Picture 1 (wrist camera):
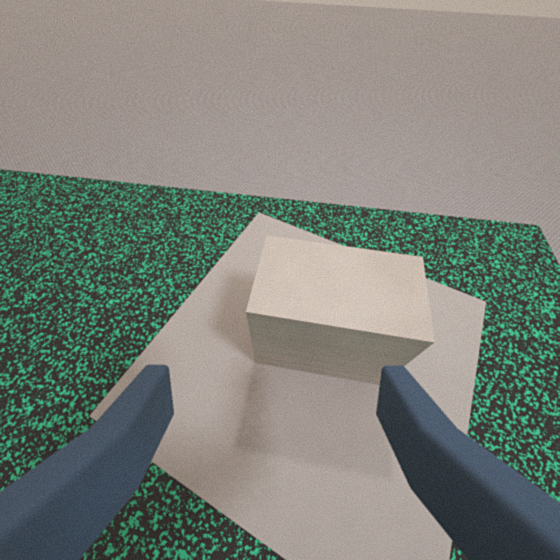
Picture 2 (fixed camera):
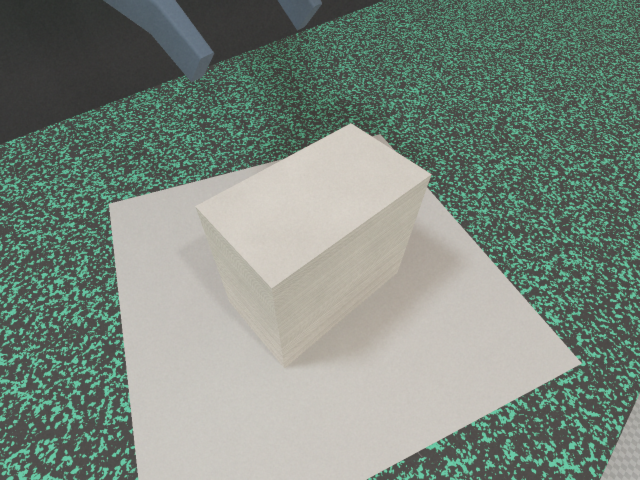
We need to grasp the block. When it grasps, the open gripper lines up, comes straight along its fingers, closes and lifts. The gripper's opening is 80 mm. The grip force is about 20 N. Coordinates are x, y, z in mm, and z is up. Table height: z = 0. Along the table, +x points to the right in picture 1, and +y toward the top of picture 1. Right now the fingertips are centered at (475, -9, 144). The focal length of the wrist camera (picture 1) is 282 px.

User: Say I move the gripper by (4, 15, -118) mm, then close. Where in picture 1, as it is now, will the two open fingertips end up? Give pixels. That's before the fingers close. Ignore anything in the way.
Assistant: (228, 406) and (333, 406)

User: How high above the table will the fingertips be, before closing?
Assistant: 26 mm

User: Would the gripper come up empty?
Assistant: Yes

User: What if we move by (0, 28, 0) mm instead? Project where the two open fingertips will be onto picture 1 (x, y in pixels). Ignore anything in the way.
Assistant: (185, 324) and (366, 325)

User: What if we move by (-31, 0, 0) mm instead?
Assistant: (90, 391) and (299, 391)

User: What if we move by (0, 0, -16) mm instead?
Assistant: (183, 400) and (367, 400)

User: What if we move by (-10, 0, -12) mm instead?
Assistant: (156, 397) and (347, 398)

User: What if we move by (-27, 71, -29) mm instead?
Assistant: (167, 278) and (298, 279)

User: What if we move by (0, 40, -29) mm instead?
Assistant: (203, 327) and (348, 328)

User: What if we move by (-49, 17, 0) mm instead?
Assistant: (60, 348) and (253, 349)

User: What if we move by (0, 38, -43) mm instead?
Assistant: (207, 339) and (343, 339)
